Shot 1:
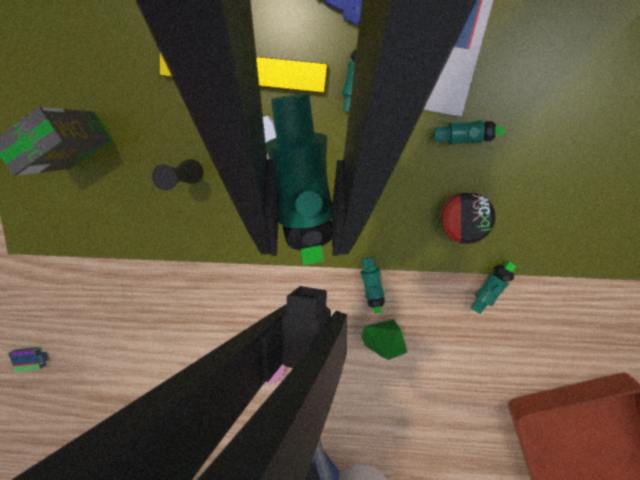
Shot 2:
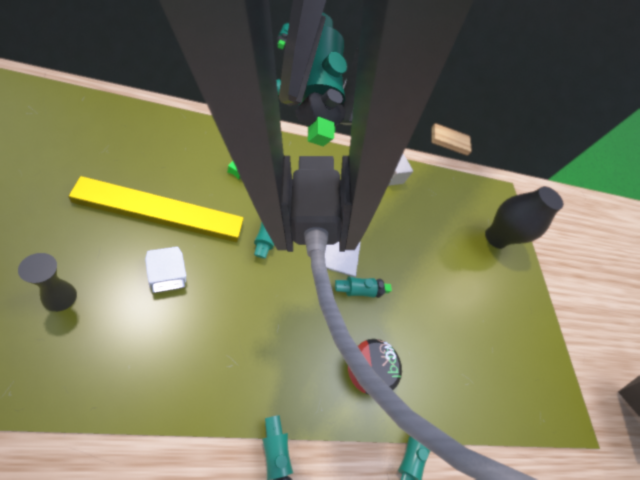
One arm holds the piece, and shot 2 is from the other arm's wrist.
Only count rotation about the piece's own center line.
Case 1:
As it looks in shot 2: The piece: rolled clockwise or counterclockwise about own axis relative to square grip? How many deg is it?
10.4 degrees clockwise
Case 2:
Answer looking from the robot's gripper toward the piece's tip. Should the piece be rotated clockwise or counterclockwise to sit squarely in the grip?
Clockwise
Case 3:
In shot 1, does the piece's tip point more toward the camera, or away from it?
Away
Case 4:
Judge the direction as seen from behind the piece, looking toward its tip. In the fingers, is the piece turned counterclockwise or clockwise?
Counterclockwise
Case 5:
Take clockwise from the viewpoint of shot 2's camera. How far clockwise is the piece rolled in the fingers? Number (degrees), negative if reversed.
10.4
